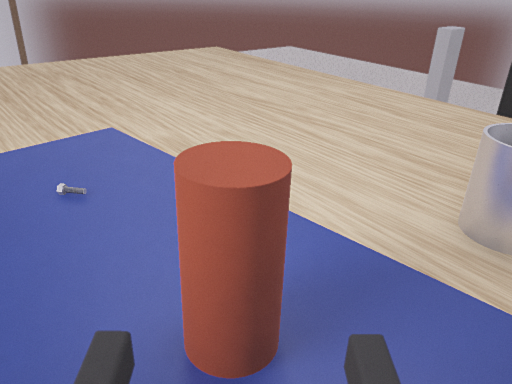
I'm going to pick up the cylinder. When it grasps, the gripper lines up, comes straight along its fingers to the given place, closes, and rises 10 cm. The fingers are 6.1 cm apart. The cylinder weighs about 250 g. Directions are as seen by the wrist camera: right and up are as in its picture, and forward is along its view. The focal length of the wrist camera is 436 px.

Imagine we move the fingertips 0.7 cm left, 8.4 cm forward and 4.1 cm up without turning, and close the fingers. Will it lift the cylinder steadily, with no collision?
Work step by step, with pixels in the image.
Open fingertips: (168, 199) and (296, 202)
Their height above the table: 9.7 cm
Way in: clear.
The fingers overlap it by 2.1 cm from their tips.
Width at the pads: 5.3 cm
Once gripped, the pads press on it about 15° from head-on.
Weight: about 250 g
Center of mass: (232, 260)
The pads can hold that.
Answer: Yes.

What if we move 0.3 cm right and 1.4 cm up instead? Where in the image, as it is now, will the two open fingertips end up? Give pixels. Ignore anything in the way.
(144, 299) and (356, 302)

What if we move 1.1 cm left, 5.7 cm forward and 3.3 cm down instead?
(144, 379) and (291, 380)

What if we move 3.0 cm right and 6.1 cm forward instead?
(244, 297) and (387, 299)

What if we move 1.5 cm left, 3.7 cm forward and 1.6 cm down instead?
(120, 357) and (285, 359)

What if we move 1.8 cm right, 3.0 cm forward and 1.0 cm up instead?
(207, 290) and (378, 293)
